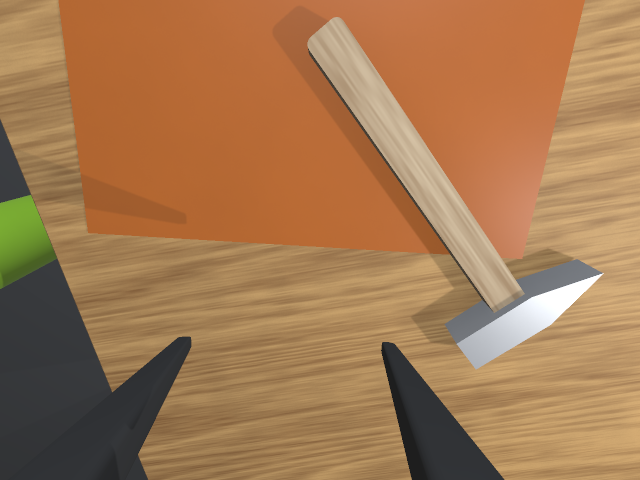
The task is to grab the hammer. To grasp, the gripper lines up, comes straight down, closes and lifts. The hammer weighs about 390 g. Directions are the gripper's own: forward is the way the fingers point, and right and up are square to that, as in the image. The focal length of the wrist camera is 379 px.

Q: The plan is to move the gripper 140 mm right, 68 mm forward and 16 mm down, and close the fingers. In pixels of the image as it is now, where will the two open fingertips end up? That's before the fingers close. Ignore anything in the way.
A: (461, 308) and (591, 312)

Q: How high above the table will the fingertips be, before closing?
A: 28 mm

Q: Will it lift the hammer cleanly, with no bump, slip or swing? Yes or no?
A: No

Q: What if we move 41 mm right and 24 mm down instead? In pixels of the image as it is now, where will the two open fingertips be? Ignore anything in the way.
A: (290, 391) and (471, 396)

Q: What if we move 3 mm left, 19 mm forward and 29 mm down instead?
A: (201, 370) and (363, 374)

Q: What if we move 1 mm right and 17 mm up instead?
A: (190, 305) and (387, 311)

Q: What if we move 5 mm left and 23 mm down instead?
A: (184, 388) and (366, 392)

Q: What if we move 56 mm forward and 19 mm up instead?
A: (221, 253) and (368, 257)

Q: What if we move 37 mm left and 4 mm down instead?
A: (103, 346) and (293, 352)

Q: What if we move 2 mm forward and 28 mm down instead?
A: (197, 393) and (375, 397)

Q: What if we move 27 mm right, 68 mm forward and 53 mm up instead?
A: (275, 188) and (419, 193)
